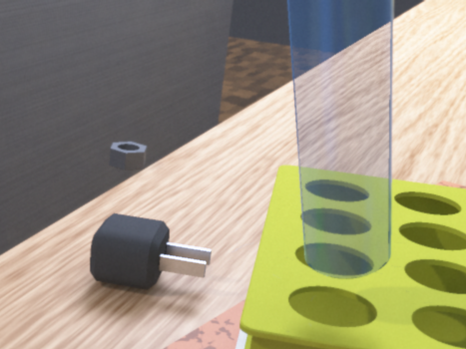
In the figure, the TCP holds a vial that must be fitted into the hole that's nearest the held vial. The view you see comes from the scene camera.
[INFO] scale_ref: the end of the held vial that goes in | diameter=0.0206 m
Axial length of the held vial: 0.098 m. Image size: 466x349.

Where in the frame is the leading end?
(347, 256)
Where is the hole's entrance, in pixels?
(332, 305)
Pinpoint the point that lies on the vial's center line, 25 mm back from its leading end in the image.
(344, 168)
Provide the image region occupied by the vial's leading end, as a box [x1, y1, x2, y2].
[309, 235, 386, 278]
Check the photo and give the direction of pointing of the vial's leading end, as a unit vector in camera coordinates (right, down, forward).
[0.19, 0.78, 0.59]
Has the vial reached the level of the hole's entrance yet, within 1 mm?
No
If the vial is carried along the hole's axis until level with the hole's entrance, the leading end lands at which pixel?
(336, 307)
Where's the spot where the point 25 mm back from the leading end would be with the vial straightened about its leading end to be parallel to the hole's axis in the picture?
(368, 159)
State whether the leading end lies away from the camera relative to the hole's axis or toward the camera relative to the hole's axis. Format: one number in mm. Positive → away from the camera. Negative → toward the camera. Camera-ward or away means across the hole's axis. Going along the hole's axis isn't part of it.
-0.9
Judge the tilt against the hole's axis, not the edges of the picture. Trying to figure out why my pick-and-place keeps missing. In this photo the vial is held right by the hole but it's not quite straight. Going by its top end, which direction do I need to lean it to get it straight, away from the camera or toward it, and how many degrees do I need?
Away from the camera, 14.0°
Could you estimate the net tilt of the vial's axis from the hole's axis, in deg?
17.6
